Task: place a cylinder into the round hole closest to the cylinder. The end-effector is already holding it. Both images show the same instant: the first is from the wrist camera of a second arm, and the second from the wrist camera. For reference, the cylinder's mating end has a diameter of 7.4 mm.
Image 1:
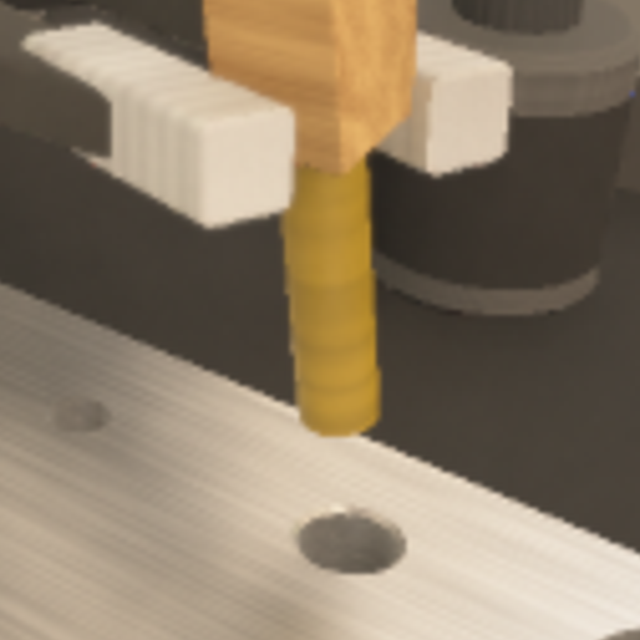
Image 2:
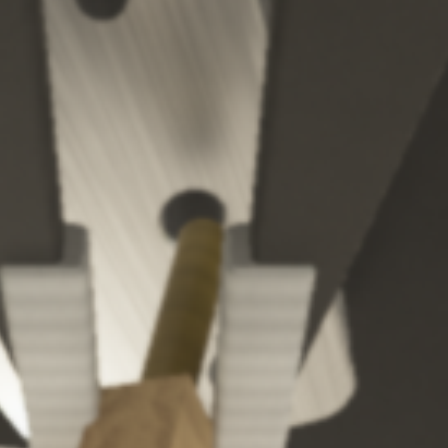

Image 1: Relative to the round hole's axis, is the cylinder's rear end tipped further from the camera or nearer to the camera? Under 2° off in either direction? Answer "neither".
Nearer
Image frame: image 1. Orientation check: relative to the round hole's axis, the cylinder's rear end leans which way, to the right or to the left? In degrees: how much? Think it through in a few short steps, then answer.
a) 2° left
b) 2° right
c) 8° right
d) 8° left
Leading end at (338, 411)
30 mm back along its center line: (319, 127)
If it were straight, that would be at (376, 106)
The difference has a component of 53.0 px to the left
At about 12.23 px/mm, that's 53.0 / 12.23 = 4.3 mm
Its rear end leans asin(4.3 / 30) = 8° that way, so its leading end points to the right
So: d
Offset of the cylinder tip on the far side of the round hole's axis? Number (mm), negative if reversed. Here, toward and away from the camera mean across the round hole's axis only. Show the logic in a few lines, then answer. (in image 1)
Image 1: leading end at (338, 411), round hole at (348, 539)
Image 2: leading end at (205, 243), round hole at (193, 221)
Let g be the gap along the axis, d the offset away from image 1's camera, and s the offset to the right in image 1
s ≈ -2.4 mm
In image 1 it looks 11.4 mm out along the axis: 0.81 g + 0.59 d + 0.01 s = 11.4
In image 2 it looks 2.7 mm out along the axis: 0.6 g - 0.57 d + 0.56 s = 2.7
Solving: g = 10.9 mm, d = 4.4 mm
So: 4.4
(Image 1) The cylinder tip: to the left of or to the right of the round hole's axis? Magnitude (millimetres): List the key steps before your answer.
Leading end at (338, 411), round hole at (348, 539)
Gap along the axis ≈ 10.8 mm
Pushed straight in, it lands at (327, 507)
Its miss has a component of 25.3 px to the left
Scale that way ≈ 10.76 px/mm
Offset = 25.3 / 10.76 = 2.4 mm
So: 2.4 mm left
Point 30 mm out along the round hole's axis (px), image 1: (386, 250)
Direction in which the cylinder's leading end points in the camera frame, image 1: [0.11, 0.80, 0.60]
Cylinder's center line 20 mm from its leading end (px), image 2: (176, 352)
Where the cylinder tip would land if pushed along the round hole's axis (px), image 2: (203, 190)
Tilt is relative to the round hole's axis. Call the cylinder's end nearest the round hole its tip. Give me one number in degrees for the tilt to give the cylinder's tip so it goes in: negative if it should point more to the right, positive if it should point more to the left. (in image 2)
+12°
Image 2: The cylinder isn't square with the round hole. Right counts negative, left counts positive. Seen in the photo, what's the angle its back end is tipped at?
12°
